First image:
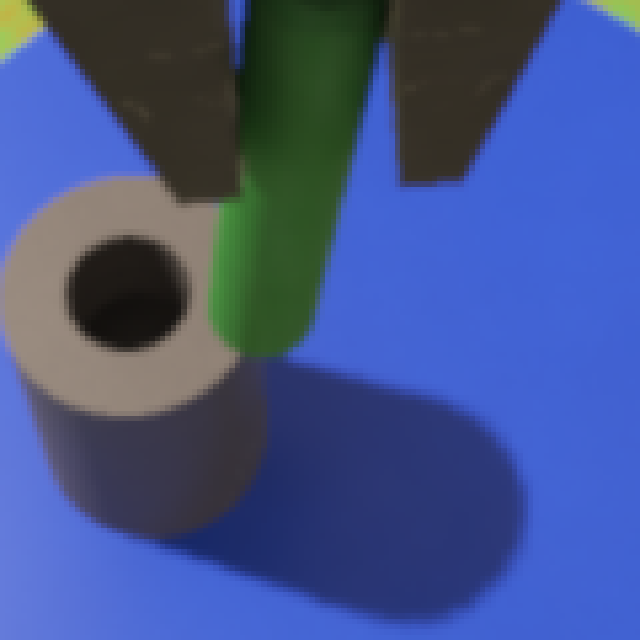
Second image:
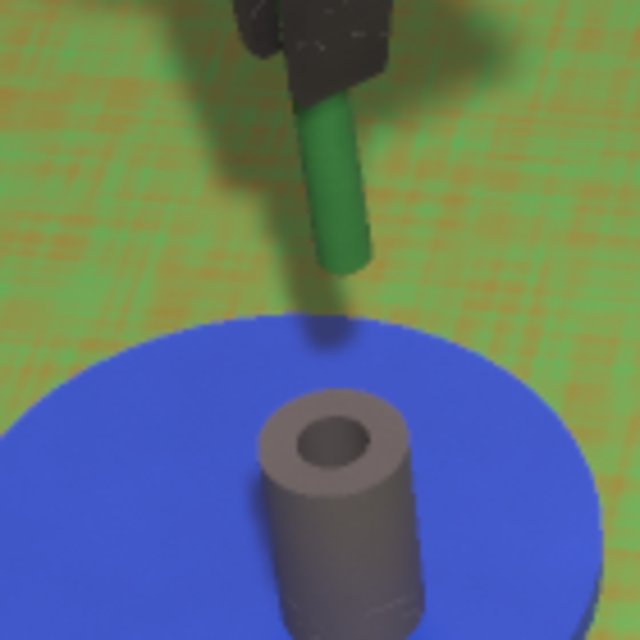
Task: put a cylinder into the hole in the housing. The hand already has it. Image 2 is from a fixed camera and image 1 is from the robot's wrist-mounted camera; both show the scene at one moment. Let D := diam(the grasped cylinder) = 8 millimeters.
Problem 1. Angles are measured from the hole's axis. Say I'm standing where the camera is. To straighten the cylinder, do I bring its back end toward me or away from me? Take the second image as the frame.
Toward
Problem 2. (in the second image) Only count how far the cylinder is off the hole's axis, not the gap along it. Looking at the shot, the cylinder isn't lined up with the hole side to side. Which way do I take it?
Left
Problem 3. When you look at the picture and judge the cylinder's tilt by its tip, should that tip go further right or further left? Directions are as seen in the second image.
The tip should go further left.
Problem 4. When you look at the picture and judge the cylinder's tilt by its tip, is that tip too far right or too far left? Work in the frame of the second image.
The tip is too far right.
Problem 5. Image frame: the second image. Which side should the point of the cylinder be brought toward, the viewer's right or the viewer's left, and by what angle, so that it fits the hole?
The viewer's left, 1.8°
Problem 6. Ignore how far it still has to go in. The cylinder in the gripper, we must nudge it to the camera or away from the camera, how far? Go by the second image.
To the camera, 14.7 mm.
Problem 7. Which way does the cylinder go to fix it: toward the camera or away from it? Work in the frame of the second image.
Toward the camera, 14.7 mm.
